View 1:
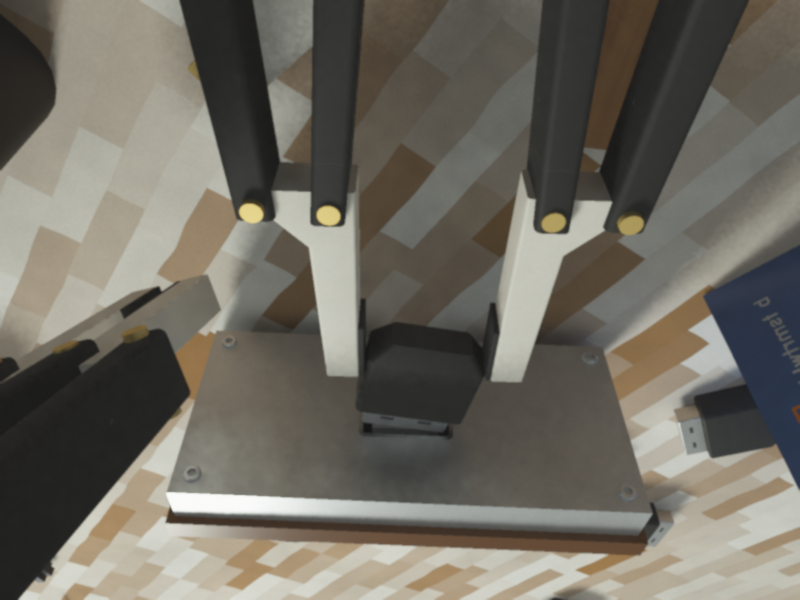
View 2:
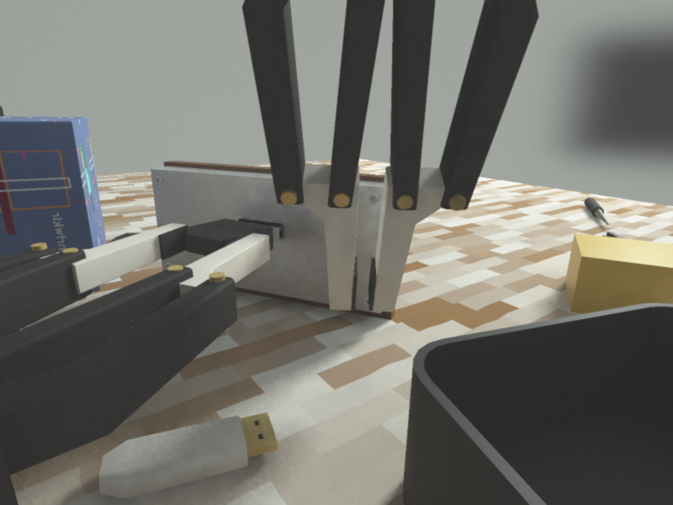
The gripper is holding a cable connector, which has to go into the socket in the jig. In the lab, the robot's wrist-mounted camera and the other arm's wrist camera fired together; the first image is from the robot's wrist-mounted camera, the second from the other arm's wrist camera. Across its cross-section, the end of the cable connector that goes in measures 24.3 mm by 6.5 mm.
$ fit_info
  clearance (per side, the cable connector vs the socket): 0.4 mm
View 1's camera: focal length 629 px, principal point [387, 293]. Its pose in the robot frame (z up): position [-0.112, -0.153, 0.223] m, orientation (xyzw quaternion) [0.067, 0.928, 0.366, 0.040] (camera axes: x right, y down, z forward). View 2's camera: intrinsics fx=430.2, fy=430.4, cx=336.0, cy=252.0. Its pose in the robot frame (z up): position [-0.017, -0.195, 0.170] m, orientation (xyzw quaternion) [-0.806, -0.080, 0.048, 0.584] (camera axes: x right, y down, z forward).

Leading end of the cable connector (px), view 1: [403, 418]
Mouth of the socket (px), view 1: [406, 424]
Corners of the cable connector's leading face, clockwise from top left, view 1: [362, 403], [443, 414], [444, 433], [361, 422]
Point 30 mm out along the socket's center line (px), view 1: [412, 356]
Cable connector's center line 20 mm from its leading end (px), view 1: [418, 377]
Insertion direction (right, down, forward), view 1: [-0.04, 0.73, 0.68]
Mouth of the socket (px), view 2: [260, 228]
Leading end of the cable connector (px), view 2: [259, 230]
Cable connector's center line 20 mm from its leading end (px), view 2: [230, 238]
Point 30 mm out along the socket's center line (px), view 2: [223, 244]
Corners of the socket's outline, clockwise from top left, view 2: [238, 218], [282, 223], [282, 238], [238, 232]
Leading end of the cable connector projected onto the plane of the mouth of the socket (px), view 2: [261, 229]
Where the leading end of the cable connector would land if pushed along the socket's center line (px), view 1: [402, 422]
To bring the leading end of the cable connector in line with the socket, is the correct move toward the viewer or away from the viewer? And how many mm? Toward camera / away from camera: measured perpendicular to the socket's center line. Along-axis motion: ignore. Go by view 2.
Away, 0.5 mm
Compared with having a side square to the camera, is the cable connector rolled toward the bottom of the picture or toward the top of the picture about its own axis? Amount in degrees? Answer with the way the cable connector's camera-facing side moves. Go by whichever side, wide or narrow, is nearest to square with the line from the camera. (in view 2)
Down, 20.3 degrees
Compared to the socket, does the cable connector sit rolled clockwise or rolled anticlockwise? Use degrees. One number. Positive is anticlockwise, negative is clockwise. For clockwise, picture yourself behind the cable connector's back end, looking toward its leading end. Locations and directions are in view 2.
-0.1
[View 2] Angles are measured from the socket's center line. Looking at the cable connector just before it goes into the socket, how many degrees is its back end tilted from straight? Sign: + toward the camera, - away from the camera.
-6.5°
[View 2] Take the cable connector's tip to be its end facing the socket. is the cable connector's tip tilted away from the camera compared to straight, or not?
no
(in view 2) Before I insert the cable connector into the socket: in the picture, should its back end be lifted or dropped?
Dropped
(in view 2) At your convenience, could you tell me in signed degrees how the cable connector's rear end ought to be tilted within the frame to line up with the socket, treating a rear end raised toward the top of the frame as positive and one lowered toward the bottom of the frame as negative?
-5.9°
